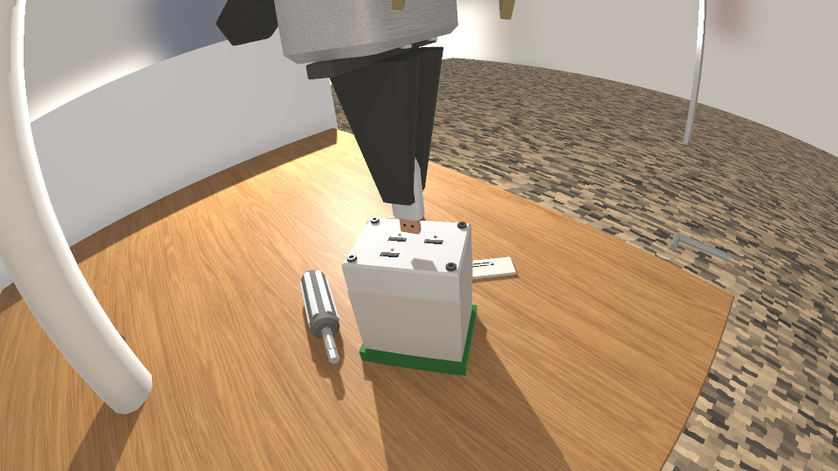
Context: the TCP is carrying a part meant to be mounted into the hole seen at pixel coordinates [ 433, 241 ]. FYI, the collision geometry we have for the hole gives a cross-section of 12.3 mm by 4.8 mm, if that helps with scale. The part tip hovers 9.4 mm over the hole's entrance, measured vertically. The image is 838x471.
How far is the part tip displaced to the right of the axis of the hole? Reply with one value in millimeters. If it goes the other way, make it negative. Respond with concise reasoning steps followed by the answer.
Bottom at (411, 231), hole at (433, 241)
Gap along the axis ≈ 9.4 mm
Pushed straight in, it lands at (412, 243)
Its miss has a component of 21.1 px to the left
Scale that way ≈ 1.58 px/mm
Offset = 21.1 / 1.58 = 13.4 mm
Answer: -13.4

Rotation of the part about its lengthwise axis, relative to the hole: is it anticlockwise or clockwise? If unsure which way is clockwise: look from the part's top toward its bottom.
clockwise

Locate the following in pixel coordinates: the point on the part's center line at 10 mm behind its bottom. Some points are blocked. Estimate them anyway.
(409, 217)

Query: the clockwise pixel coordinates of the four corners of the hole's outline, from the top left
(425, 238), (443, 240), (442, 244), (423, 243)

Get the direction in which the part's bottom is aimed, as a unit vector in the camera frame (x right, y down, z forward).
[0.09, 0.80, 0.60]

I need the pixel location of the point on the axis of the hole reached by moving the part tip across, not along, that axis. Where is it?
(432, 229)

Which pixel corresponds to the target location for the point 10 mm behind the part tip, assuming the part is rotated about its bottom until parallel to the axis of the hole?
(409, 217)

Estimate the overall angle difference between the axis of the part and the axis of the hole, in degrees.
2 deg
